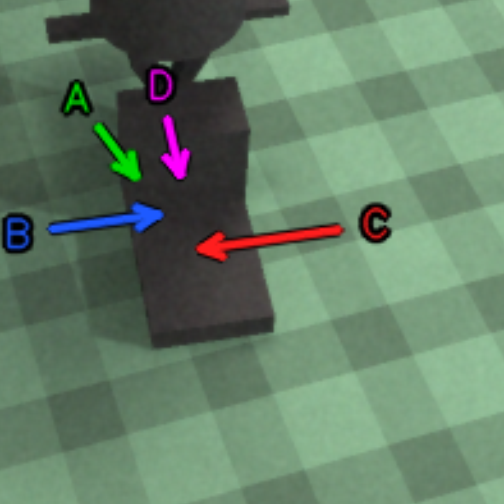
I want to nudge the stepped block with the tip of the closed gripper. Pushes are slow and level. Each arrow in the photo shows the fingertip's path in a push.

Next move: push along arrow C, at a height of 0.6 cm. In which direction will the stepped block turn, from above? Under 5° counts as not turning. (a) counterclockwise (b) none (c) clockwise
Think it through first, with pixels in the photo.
The push goes from (338, 229) to (201, 248).
In the photo, it goes mostly left.
The center of mass is at (187, 190). Projected to the push's height, it's at (186, 213).
The push's line passes below the center of mass.
Pushing left, below the center of mass, turns it clockwise.
Answer: c
